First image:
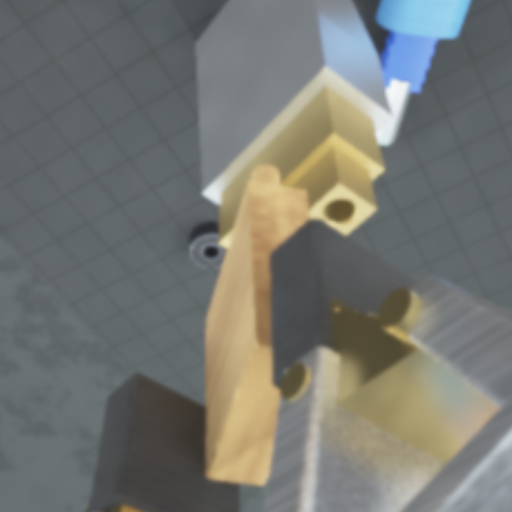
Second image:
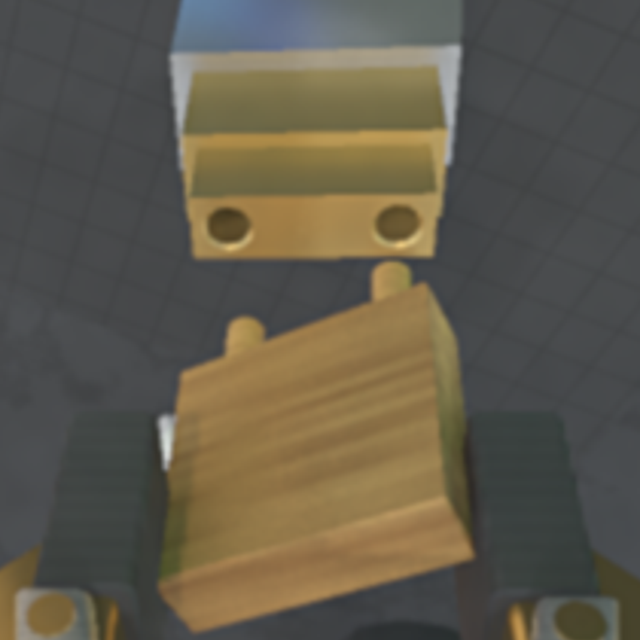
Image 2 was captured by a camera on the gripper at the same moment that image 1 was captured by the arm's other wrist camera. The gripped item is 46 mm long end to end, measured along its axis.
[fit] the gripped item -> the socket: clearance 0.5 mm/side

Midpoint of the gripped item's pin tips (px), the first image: (250, 219)
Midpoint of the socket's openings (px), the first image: (300, 246)
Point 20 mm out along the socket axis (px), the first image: (306, 322)
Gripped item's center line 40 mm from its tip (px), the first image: (258, 388)
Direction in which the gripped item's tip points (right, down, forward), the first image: [0.03, -0.70, 0.71]
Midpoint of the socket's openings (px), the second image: (312, 227)
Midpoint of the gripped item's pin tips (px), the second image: (317, 302)
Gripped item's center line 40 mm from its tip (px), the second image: (310, 527)
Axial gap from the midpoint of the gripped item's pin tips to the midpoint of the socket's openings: 0.4 mm
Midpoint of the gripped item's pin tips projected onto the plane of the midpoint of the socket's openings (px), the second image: (317, 300)
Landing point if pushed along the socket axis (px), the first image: (250, 218)
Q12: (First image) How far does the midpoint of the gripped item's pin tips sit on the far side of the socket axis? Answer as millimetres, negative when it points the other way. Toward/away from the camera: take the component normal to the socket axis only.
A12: -7.7
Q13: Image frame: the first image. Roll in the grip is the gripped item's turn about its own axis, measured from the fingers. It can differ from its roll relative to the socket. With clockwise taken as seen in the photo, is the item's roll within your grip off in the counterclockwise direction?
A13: Yes
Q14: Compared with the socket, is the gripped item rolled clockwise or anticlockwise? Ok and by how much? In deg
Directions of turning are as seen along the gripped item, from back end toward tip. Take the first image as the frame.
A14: Anticlockwise, 25.7°
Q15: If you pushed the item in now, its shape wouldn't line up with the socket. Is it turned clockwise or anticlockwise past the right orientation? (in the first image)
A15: It's turned anticlockwise past it.
